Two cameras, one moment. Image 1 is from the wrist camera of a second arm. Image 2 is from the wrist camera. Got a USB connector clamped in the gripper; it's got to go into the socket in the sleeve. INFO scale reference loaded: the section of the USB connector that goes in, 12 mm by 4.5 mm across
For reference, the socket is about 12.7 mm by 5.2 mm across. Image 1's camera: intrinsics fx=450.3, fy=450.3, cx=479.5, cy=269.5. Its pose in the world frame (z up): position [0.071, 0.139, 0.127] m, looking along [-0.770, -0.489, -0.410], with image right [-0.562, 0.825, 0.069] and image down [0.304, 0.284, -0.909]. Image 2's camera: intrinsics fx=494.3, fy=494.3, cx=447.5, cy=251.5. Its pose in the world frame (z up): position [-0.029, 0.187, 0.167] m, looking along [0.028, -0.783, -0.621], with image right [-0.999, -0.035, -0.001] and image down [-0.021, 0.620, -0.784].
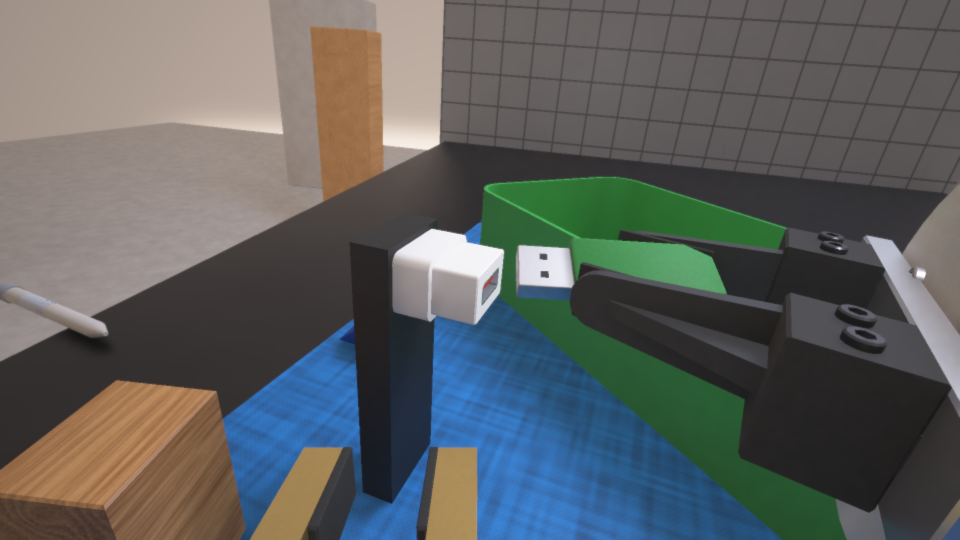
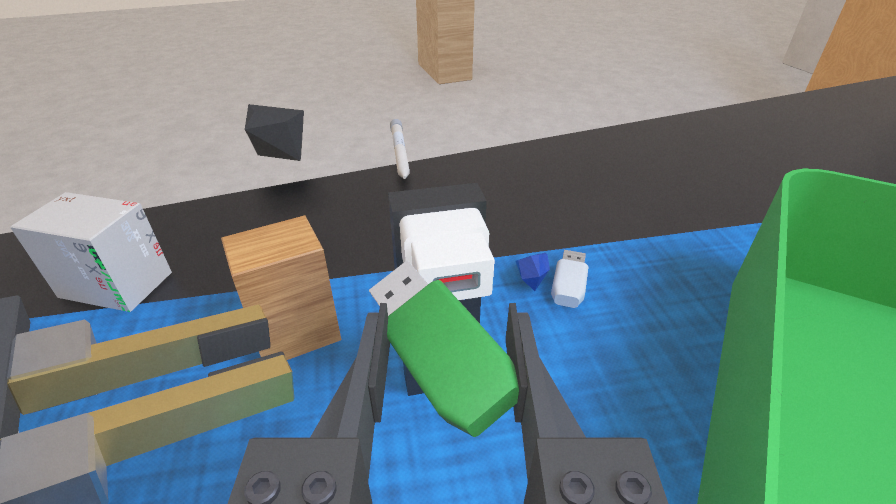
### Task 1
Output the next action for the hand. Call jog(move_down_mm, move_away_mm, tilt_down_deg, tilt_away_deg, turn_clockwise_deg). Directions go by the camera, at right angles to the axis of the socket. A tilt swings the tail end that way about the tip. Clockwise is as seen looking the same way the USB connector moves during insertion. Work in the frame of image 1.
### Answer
jog(5.1, 23.9, 9, -17, 24)

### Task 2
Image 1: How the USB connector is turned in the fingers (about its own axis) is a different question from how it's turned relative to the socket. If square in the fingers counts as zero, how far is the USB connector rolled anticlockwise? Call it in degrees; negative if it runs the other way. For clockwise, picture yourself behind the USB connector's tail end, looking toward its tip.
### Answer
24
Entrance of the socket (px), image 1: (490,285)
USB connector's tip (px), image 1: (517,270)
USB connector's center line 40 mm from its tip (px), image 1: (695,281)
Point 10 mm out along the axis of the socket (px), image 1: (524,293)
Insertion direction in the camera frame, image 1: [-0.94, -0.20, 0.29]
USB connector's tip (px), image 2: (391,279)
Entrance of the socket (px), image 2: (456,283)
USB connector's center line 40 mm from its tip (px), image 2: (483,396)
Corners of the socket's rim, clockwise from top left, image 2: (435,279), (478,273), (477,286), (435,292)
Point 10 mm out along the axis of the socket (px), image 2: (464,306)
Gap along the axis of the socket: 11.7 mm
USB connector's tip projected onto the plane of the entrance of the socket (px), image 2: (386,250)
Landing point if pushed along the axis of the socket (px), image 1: (468,260)
